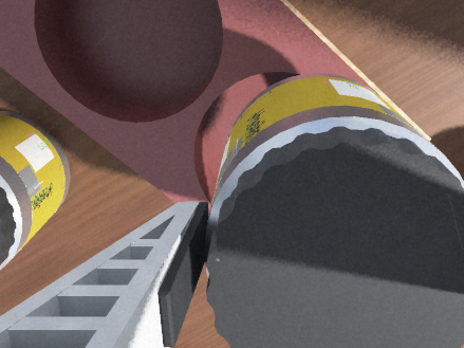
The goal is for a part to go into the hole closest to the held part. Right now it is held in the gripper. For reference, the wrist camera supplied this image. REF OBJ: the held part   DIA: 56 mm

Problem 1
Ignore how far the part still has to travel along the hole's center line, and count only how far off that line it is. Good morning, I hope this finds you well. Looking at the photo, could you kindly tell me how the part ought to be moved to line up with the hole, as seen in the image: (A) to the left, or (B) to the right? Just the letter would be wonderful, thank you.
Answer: A

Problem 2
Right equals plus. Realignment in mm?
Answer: -10.7 mm

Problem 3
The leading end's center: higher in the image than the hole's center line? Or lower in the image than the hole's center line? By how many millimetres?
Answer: higher, 3.5 mm

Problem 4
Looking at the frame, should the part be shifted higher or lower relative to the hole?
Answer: Lower

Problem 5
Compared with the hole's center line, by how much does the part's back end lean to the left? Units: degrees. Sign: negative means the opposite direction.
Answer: 0.0

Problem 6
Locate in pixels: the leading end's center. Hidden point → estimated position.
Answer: (316, 166)

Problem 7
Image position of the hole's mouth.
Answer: (279, 158)

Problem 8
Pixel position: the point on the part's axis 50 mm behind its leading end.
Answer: (334, 225)

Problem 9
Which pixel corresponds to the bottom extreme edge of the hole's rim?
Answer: (280, 236)

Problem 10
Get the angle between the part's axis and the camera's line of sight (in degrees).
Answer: 16.2 deg

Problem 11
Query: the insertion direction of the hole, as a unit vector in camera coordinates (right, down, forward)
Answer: [-0.07, -0.37, 0.93]

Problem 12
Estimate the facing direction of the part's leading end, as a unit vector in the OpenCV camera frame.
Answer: [-0.07, -0.37, 0.93]

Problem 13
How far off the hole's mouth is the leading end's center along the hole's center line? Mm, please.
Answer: Can't tell exactly from nearly end-on: roughly 10 to 32 mm. A look from the side would help.

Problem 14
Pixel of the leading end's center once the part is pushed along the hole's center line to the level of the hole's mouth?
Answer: (310, 147)

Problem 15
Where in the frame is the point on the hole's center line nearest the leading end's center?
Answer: (281, 178)
